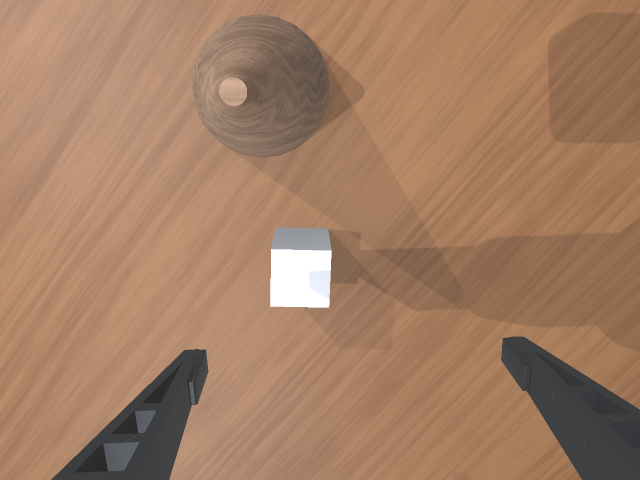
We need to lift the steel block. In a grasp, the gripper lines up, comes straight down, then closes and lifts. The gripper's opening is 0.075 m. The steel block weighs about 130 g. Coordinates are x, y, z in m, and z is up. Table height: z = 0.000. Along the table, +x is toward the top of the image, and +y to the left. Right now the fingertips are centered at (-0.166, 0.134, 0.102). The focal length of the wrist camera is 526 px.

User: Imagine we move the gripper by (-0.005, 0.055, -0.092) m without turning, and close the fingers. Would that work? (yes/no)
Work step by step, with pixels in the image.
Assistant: Open fingertips: (115, 263) and (293, 256)
Their height above the table: 0.010 m
Way in: a finger hits the steel block at (294, 266).
Answer: no
